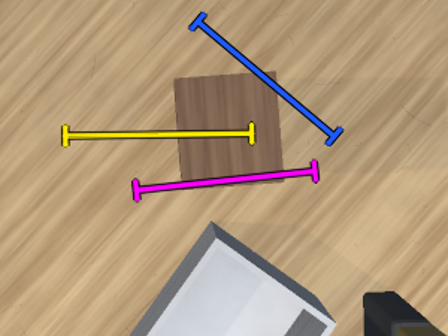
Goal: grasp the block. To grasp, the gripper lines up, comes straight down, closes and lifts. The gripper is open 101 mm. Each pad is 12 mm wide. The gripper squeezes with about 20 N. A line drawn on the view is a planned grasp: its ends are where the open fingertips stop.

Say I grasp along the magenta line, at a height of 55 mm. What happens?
It's held firmly, and lifts cleanly.
